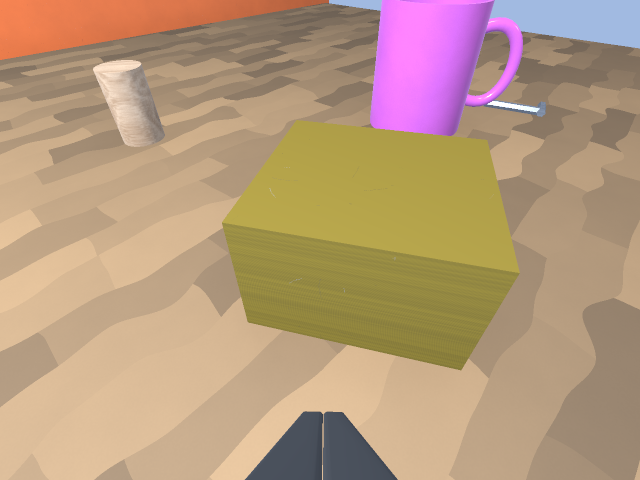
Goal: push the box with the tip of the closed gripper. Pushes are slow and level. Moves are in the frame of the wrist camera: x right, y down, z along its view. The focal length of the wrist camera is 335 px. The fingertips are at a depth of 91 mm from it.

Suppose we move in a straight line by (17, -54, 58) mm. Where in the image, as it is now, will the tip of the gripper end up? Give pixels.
(359, 231)

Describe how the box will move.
It slides along with almost no turn.

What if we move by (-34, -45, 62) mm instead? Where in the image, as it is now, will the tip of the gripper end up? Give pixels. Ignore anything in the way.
(247, 249)
